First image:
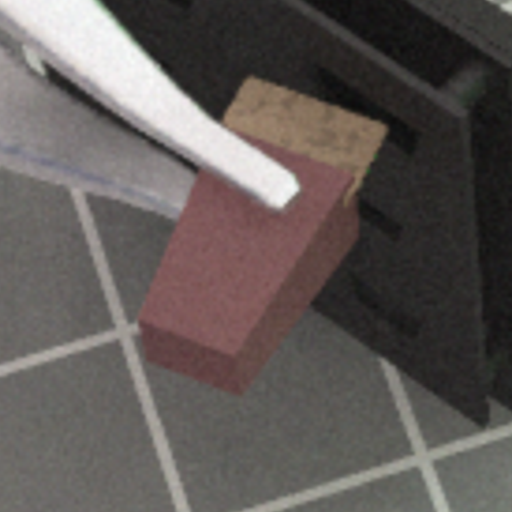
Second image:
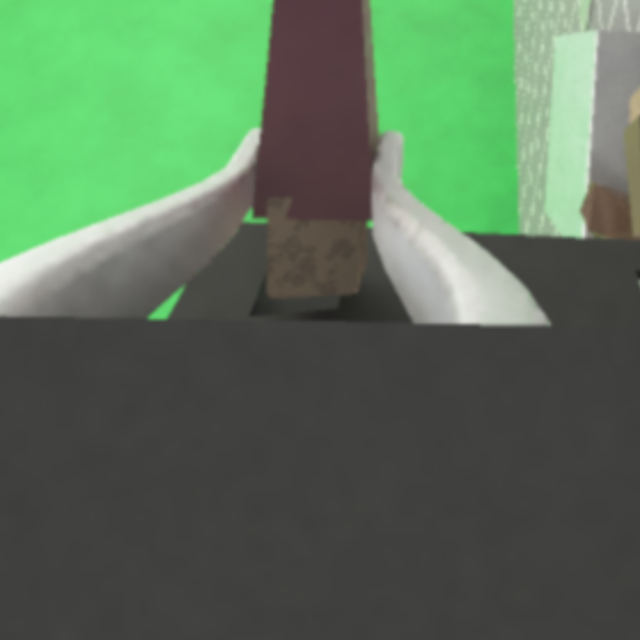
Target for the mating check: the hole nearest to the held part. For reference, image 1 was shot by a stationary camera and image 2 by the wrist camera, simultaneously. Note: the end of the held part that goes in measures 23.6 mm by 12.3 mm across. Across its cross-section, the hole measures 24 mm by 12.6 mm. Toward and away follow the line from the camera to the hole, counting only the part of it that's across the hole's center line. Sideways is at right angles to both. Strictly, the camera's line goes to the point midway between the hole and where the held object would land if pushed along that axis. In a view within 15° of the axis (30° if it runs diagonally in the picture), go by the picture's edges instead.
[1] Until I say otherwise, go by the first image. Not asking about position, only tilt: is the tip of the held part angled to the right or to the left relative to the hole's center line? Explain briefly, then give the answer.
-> Tip at (321, 123)
30 mm back along its center line: (234, 278)
If it were straight, that would be at (190, 257)
The difference has a component of 45.7 px to the right
At about 6.79 px/mm, that's 45.7 / 6.79 = 6.7 mm
Its rear end leans asin(6.7 / 30) = 13° that way, so its tip points to the left
So: Left

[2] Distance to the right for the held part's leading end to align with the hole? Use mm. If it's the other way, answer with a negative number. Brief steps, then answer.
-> Tip at (321, 123), hole at (362, 115)
Gap along the axis ≈ 3.2 mm
Pushed straight in, it lands at (335, 108)
Its miss has a component of 24.3 px to the left
Scale that way ≈ 6.63 px/mm
Offset = 24.3 / 6.63 = 3.7 mm
So: +3.7

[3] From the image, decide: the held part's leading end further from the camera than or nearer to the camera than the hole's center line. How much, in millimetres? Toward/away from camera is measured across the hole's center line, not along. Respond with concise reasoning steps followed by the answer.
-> The first image: tip at (321, 123), hole at (362, 115)
The second image: tip at (322, 280), hole at (303, 279)
Let g be the gap along the axis, d the offset away from the first image's camera, and s the offset to the right in the first image
s ≈ -3.7 mm
In the first image it looks 5.2 mm out along the axis: 0.92 g + 0.38 d = 5.2
In the second image it looks 2.7 mm across the axis (right is positive): 0.83 d + 0.56 s = 2.7
Solving: g = 3.3 mm, d = 5.7 mm
So: Further, 5.7 mm

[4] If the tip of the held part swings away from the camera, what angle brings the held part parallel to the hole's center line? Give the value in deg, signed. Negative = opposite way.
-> -8
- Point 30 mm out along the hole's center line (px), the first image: (232, 250)
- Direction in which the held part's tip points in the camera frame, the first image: [0.39, -0.79, 0.48]
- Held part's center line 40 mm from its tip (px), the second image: (324, 14)
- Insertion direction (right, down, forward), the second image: [-0.05, 0.94, 0.35]
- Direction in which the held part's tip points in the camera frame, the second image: [-0.02, 1.00, 0.09]
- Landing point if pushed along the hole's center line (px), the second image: (322, 298)
